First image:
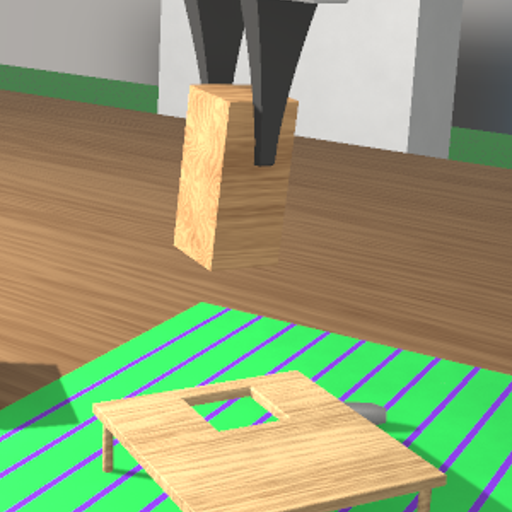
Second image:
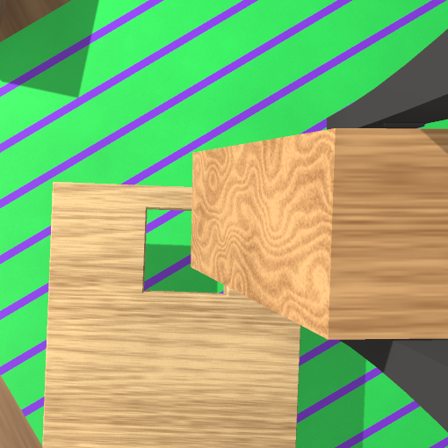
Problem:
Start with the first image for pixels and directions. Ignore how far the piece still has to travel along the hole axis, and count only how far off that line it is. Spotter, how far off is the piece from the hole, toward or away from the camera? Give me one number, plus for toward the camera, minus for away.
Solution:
-15 mm
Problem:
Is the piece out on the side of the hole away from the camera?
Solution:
Yes
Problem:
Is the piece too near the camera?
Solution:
No
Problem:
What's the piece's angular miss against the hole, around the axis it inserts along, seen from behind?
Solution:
2.3 degrees counterclockwise
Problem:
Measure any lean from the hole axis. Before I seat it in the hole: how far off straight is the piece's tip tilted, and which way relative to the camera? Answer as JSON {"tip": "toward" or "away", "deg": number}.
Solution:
{"tip": "away", "deg": 2.0}
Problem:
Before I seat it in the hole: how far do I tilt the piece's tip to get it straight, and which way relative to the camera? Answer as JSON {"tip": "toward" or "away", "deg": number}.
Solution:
{"tip": "toward", "deg": 2.0}
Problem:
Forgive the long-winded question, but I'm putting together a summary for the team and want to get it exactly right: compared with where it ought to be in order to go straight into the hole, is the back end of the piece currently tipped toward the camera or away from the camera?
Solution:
Toward
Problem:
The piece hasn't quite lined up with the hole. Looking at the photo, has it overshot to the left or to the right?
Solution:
It has overshot to the left.
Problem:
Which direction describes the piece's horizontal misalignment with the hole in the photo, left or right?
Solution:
Left
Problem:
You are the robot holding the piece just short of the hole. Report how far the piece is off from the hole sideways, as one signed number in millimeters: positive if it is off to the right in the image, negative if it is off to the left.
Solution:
-8 mm
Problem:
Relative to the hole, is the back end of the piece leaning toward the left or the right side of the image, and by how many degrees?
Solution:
Toward the right side, 3.7 degrees
